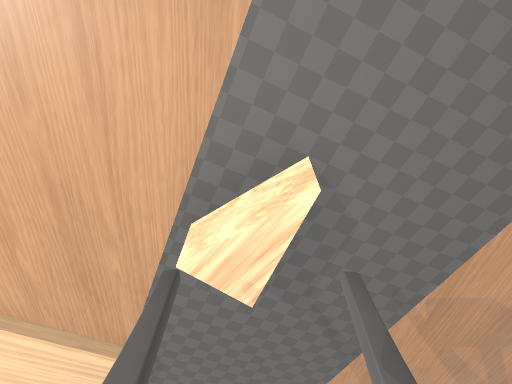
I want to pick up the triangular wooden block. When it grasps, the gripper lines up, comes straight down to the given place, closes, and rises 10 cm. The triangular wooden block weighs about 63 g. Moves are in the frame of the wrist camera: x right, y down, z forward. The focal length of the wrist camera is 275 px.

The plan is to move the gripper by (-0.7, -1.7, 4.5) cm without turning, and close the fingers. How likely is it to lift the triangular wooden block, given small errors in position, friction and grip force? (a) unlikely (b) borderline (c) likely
c

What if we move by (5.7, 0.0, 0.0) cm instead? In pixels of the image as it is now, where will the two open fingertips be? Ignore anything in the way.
(310, 274) and (473, 276)

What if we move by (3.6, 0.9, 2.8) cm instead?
(261, 276) and (393, 278)

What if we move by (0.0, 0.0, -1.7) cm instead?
(167, 288) and (355, 290)
